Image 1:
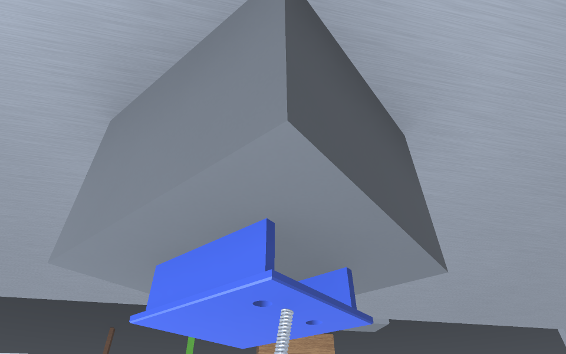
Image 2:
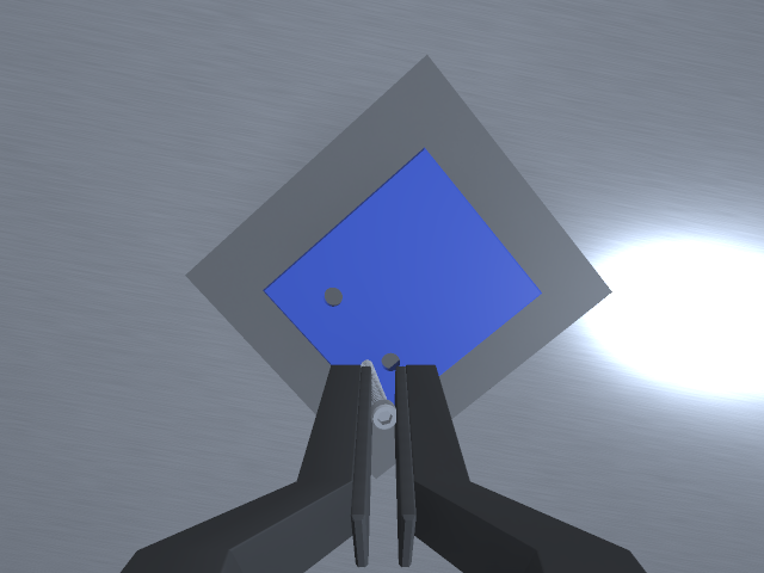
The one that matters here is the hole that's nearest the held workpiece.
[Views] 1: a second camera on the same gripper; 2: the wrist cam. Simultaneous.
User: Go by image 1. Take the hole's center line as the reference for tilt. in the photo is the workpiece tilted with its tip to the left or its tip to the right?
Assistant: right
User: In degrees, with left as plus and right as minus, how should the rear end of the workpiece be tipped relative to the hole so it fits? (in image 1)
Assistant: -9.8°
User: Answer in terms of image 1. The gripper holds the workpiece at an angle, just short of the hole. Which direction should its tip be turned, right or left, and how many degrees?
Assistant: Left, 9.8 degrees
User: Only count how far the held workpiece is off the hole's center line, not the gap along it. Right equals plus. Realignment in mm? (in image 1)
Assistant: -5.7 mm
